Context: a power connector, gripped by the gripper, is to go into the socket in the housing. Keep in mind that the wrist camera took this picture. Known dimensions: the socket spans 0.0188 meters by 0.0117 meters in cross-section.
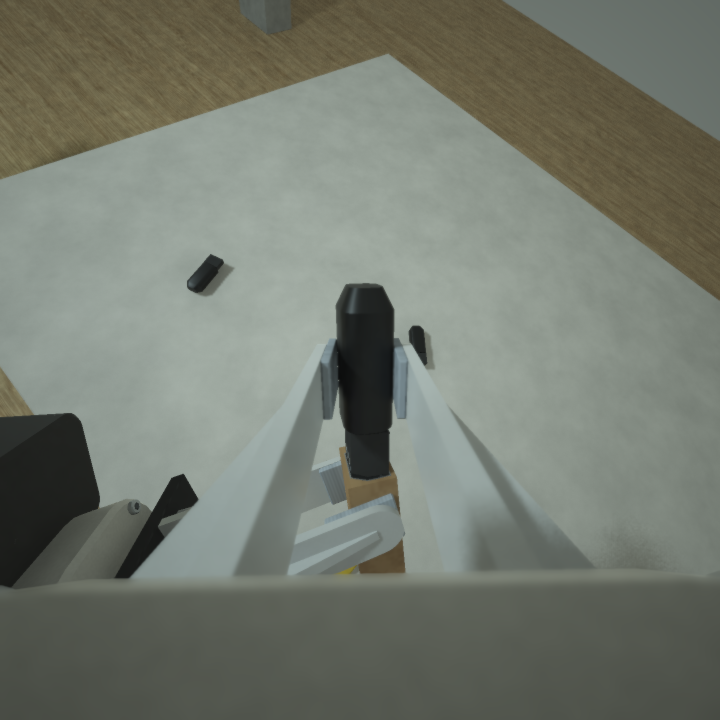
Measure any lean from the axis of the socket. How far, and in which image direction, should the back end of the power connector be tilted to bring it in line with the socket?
6° to the left
